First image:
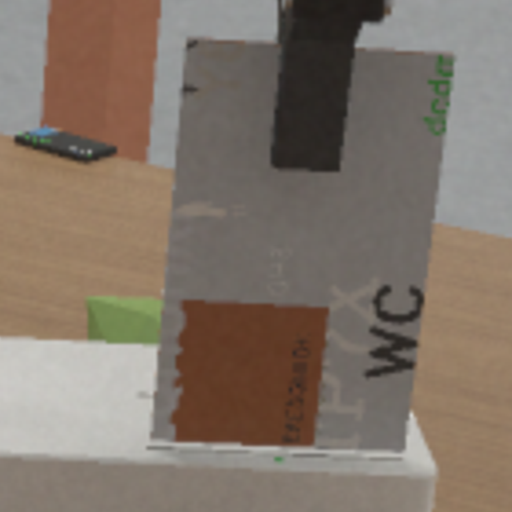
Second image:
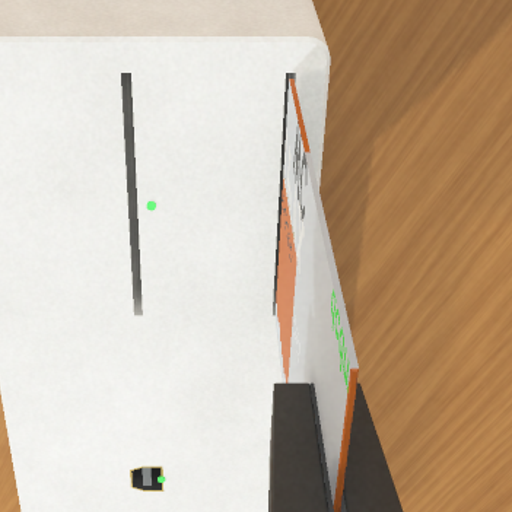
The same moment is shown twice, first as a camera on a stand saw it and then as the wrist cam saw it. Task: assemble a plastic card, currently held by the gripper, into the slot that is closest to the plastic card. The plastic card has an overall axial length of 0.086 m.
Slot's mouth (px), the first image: x=276, y=453
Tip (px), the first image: x=277, y=446
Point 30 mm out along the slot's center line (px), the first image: x=291, y=319
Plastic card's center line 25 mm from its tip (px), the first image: x=289, y=334
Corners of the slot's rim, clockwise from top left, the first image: x=148, y=445, x=402, y=458, x=404, y=461, x=149, y=449
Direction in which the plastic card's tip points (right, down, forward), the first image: [-0.08, 0.92, 0.39]
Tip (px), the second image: x=283, y=208
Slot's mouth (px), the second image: x=283, y=205
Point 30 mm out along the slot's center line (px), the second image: x=295, y=286
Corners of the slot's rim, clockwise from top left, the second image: x=285, y=75, x=296, y=75, x=281, y=314, x=272, y=314
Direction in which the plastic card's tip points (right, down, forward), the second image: [0.00, -0.59, 0.81]
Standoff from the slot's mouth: 1.6 mm
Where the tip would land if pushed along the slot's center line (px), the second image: x=283, y=204
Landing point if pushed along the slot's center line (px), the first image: x=277, y=453
